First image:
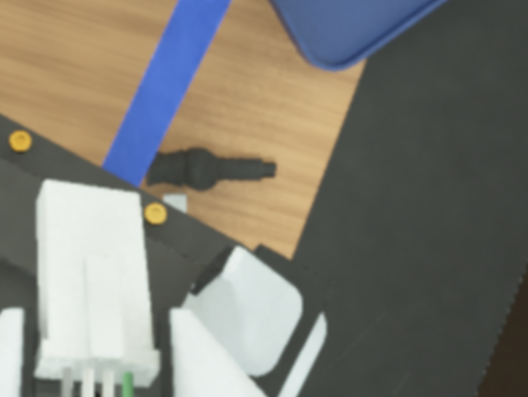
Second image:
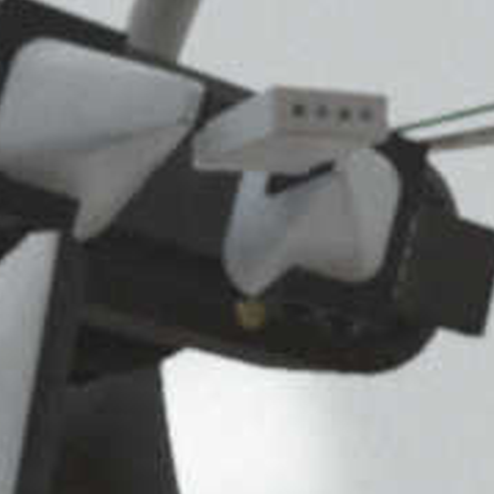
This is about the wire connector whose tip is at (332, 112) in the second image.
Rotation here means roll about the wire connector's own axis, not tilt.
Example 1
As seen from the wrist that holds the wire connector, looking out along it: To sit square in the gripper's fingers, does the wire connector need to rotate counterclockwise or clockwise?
counterclockwise
